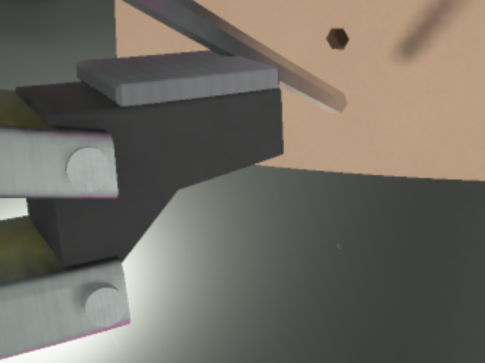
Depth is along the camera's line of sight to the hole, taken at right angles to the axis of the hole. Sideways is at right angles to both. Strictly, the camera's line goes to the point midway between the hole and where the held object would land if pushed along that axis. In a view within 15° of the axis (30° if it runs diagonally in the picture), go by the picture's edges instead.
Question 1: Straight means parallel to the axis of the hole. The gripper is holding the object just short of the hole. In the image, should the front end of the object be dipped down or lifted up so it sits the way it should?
up
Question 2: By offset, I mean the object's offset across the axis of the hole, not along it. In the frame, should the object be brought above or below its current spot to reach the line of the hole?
Above
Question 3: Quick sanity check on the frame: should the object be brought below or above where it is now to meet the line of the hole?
Above
